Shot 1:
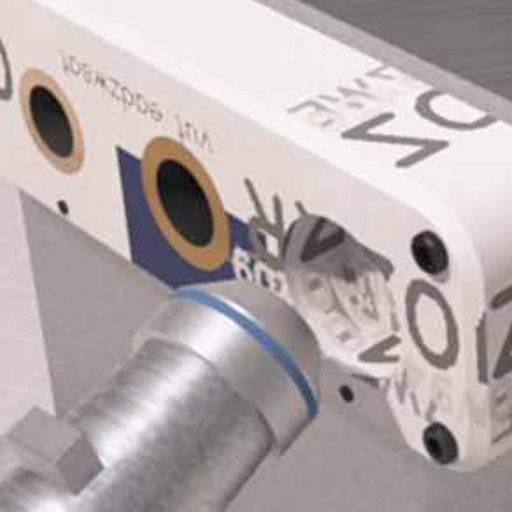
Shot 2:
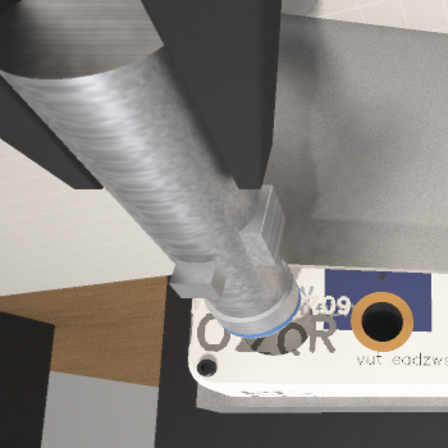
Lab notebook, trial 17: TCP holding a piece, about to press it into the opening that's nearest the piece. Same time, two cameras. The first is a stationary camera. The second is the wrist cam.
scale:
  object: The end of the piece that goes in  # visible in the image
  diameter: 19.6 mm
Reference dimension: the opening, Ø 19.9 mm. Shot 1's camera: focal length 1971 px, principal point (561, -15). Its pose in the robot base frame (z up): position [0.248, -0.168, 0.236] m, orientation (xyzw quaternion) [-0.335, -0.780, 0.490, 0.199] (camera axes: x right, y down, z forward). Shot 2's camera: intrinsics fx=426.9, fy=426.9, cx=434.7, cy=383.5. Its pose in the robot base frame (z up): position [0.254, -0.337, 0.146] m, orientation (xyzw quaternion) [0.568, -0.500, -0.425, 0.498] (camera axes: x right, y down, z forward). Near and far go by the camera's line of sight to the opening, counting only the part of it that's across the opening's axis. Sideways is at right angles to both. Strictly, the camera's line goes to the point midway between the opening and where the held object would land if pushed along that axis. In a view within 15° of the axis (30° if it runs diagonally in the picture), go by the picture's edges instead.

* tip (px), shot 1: (275, 320)
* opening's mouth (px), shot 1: (340, 298)
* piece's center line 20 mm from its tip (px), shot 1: (147, 463)
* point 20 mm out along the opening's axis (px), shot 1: (190, 382)
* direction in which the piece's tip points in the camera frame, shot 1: [0.56, -0.62, 0.55]
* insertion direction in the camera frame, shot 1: [0.70, -0.33, 0.64]
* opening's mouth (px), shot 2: (274, 319)
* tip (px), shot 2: (266, 315)
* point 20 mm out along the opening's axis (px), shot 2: (254, 292)
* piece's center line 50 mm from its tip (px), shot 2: (139, 106)
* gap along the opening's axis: 9 mm
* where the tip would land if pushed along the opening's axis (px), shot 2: (274, 325)
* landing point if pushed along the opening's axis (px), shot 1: (339, 285)

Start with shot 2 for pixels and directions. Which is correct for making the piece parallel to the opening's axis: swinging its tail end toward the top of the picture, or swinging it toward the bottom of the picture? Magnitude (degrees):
down, 18 deg

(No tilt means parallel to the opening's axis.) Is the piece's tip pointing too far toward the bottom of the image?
Yes

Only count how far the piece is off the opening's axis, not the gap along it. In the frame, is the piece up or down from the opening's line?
It's down from the line in the frame.

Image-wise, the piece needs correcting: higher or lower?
Higher

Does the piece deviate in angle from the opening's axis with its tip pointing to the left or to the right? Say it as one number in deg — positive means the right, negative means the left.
8

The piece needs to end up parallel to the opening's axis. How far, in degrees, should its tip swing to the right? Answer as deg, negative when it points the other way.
-8

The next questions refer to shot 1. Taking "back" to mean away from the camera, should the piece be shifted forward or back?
back

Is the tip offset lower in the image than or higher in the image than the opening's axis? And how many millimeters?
higher, 1 mm

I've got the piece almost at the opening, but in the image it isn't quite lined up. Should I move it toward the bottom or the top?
bottom

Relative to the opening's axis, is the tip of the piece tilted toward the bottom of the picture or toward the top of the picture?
up
